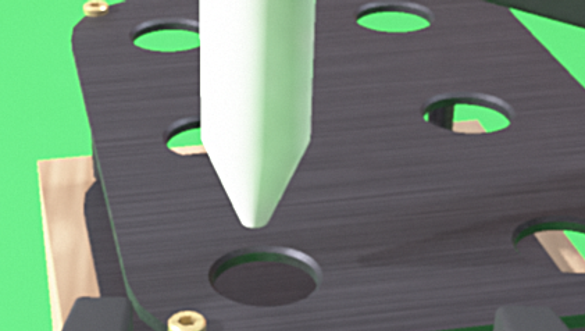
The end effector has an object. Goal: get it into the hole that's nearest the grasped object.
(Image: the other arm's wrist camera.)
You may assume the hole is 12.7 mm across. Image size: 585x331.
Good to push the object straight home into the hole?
No. Move the object 1.3 mm right. Then slide it straight in.
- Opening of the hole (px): x=265, y=275
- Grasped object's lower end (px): x=254, y=221
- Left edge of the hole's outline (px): x=212, y=274
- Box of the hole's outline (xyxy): [212, 248, 317, 304]
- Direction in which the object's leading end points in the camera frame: [0.01, 0.82, 0.57]
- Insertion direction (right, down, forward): [0.02, 0.82, 0.57]
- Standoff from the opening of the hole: 7.7 mm
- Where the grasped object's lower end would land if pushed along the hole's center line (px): x=254, y=276
